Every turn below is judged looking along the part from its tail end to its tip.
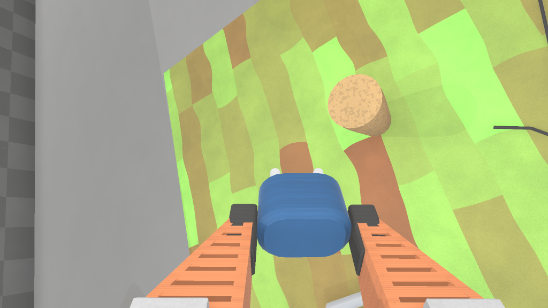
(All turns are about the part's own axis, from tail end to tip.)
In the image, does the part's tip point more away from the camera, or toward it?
Away
